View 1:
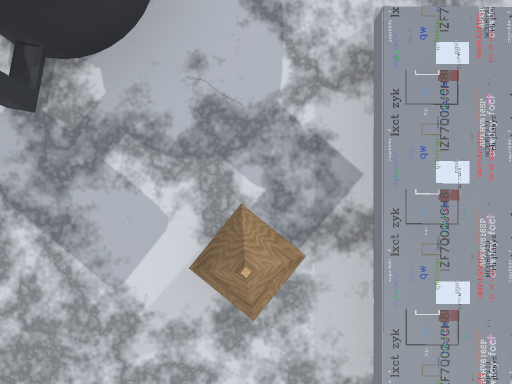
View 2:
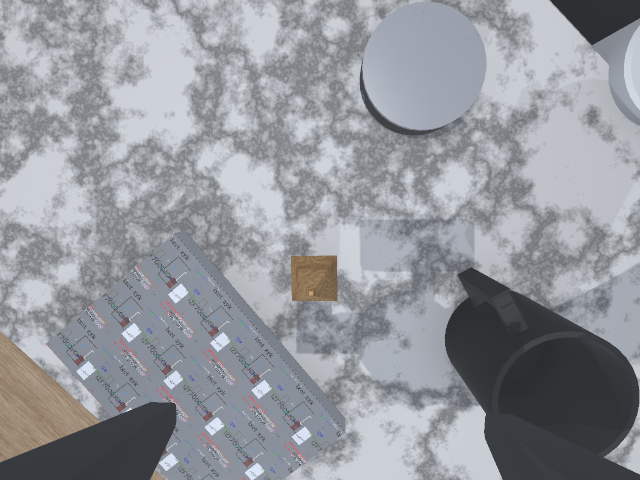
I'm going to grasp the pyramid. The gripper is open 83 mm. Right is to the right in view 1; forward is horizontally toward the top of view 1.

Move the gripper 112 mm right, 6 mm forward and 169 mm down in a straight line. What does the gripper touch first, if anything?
Nothing
